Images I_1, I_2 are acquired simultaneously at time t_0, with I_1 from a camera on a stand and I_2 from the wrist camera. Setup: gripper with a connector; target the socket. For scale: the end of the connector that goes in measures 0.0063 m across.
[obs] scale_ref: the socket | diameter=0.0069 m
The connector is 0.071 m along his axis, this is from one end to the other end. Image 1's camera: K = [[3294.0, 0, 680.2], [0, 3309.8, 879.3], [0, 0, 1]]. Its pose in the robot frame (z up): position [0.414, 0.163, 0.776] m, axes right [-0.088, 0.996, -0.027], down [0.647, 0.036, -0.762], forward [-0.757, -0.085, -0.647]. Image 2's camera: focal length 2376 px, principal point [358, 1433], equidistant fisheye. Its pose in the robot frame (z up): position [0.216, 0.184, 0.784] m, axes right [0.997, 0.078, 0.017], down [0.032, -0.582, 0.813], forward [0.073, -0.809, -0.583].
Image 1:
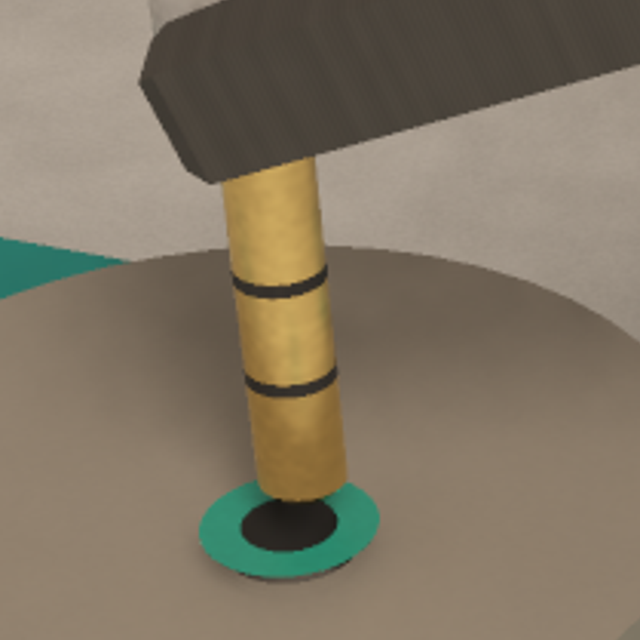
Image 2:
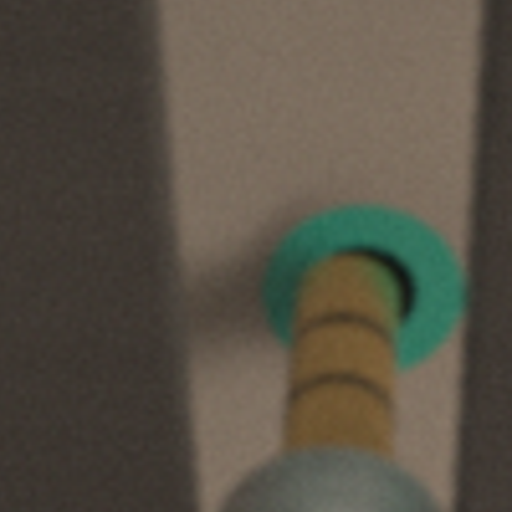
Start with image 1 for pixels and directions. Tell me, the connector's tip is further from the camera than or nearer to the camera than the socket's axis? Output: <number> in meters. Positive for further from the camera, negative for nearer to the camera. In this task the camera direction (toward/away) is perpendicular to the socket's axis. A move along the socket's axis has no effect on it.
0.0008

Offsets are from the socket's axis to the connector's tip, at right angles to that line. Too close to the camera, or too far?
Too far.

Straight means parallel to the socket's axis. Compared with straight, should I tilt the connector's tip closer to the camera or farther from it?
Farther from the camera.

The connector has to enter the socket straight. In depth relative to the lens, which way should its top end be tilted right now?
Toward the lens
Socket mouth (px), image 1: [289, 524]
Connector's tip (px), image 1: [304, 488]
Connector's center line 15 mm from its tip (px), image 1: [282, 296]
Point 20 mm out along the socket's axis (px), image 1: [258, 274]
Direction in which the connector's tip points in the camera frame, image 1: [0.03, 0.79, 0.61]
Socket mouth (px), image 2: [362, 293]
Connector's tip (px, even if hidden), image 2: [347, 292]
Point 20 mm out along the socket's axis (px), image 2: [369, 449]
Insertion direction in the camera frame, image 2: [-0.02, -0.81, 0.58]
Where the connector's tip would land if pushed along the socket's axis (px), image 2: [347, 276]
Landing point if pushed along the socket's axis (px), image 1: [307, 516]

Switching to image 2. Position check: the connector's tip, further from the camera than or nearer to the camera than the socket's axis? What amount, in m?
Nearer, 0.0012 m
